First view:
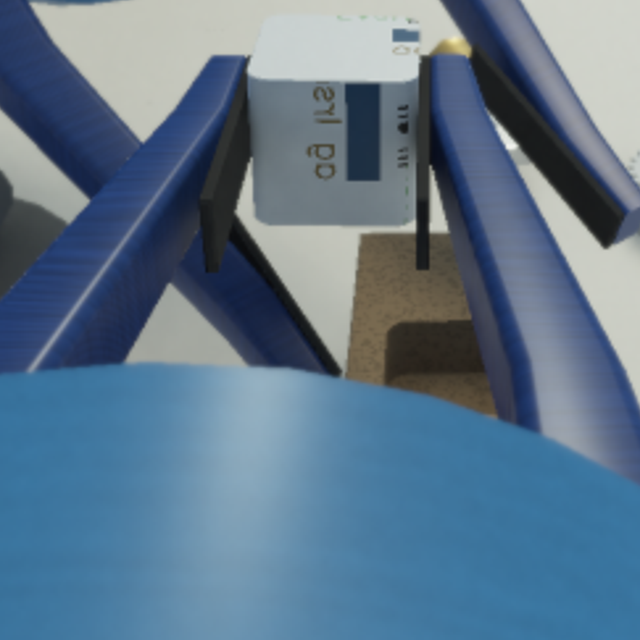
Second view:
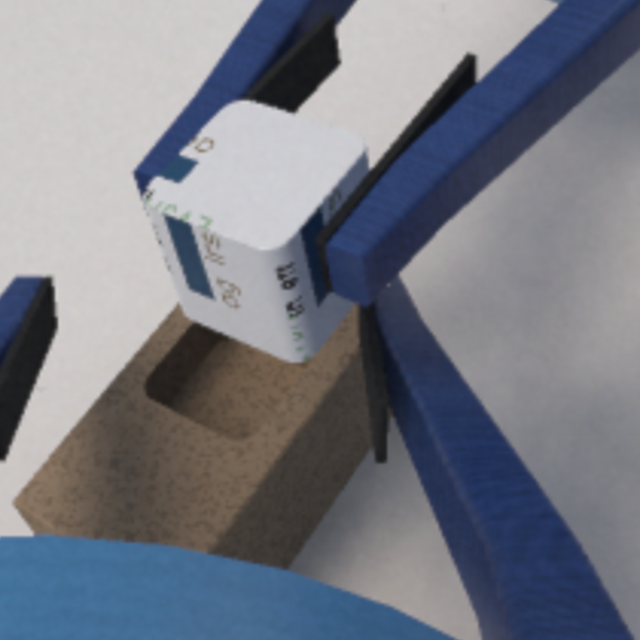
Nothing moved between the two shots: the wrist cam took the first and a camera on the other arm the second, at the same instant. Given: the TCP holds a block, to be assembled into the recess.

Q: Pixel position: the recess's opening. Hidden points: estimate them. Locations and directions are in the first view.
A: [460, 365]
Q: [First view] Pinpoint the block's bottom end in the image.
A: [339, 185]
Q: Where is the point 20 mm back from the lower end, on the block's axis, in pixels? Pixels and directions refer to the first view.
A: [337, 55]
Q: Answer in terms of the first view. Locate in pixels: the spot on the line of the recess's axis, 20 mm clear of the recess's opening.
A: [460, 252]
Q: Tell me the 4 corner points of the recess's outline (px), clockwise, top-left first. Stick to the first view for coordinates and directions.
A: [386, 321], [530, 319], [541, 413], [381, 416]
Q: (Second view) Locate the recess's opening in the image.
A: [229, 367]
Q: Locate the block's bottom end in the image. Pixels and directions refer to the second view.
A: [282, 284]
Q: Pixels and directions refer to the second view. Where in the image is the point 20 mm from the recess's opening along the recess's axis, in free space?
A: [204, 289]
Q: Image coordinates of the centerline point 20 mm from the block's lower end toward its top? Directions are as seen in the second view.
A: [255, 176]
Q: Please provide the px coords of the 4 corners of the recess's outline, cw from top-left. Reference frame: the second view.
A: [214, 296], [323, 343], [246, 447], [135, 391]
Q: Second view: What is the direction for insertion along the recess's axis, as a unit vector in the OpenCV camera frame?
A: [0.09, 0.63, 0.77]
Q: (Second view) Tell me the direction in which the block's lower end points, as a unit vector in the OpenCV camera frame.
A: [0.11, 0.64, 0.76]
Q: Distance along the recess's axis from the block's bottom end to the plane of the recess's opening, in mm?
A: 30.8 mm
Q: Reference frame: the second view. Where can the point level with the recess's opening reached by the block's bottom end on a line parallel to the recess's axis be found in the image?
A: [312, 411]
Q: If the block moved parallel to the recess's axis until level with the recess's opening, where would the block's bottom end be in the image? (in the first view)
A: [347, 364]
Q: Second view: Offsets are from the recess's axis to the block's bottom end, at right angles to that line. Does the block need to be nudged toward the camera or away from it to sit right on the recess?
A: Away from it
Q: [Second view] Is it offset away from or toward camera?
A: Toward
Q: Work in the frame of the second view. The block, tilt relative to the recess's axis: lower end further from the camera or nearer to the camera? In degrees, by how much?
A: Nearer, 1 degree
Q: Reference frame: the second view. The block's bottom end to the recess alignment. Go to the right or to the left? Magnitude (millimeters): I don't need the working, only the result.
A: Left, 11.0 mm
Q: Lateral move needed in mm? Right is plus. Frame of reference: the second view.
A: -11.0 mm
